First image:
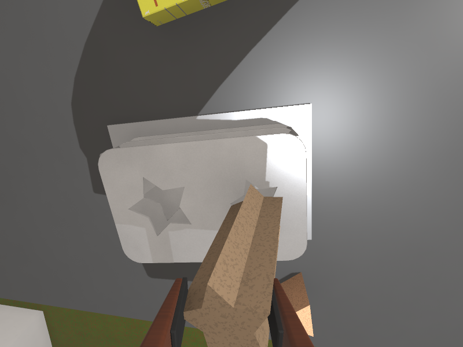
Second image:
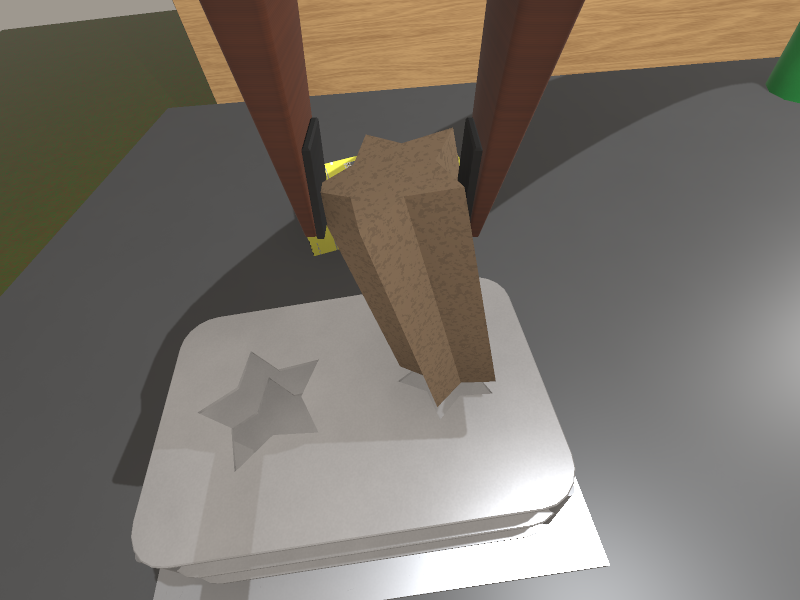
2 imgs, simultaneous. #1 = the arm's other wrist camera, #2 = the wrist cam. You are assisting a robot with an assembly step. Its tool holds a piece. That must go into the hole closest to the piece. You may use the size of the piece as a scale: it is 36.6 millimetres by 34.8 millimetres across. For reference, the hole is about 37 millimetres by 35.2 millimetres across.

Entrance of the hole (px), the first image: x=256, y=202
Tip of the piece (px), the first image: x=258, y=209
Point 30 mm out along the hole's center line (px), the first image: x=256, y=224
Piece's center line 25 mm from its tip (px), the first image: x=252, y=229
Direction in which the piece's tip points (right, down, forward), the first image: [0.26, -0.34, 0.90]
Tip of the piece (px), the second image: x=449, y=359
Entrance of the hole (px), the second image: x=445, y=373
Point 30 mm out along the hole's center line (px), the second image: x=445, y=329
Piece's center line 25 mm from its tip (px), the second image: x=437, y=323
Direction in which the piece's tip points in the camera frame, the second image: [0.26, 0.61, 0.75]
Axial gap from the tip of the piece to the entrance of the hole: 10 mm
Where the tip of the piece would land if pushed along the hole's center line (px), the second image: x=449, y=373
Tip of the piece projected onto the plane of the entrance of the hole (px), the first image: x=258, y=202
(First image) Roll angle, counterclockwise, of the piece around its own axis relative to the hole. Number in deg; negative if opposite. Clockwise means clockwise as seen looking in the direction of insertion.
-6.5
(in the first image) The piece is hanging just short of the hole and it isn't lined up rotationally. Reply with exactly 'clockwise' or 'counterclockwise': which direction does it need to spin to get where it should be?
counterclockwise
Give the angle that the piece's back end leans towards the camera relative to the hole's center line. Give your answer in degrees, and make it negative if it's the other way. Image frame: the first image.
-1.0
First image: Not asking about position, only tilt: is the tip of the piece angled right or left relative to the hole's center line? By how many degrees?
9.0° right
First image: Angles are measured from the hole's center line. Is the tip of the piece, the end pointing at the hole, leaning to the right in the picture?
Yes
